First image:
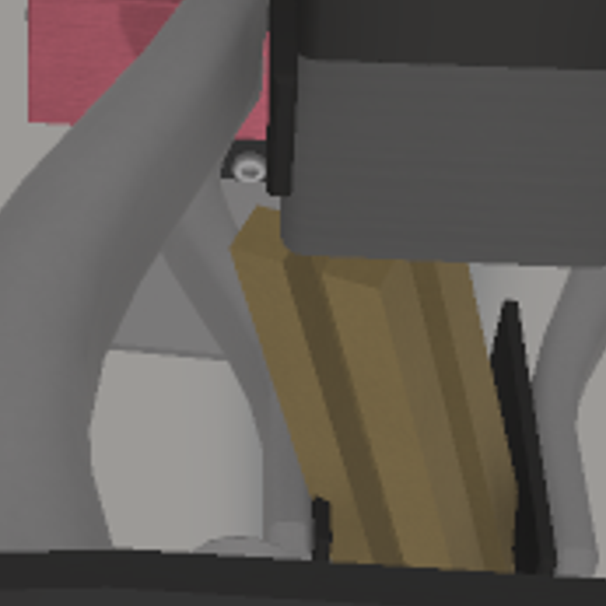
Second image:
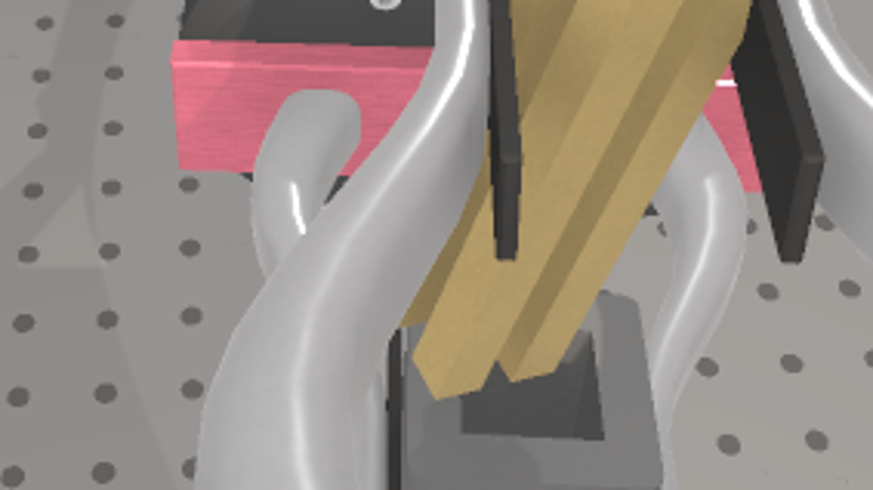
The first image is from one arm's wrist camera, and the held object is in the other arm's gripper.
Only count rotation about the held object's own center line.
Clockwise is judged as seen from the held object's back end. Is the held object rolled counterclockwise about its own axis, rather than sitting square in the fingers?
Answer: yes

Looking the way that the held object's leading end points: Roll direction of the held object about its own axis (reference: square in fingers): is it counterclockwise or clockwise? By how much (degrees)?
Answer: counterclockwise, 28 degrees

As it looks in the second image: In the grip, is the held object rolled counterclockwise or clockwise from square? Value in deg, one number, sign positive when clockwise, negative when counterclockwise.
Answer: -28

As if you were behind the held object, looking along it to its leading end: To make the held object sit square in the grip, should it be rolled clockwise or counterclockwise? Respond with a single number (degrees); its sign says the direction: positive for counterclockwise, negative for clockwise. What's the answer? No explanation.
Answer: -28
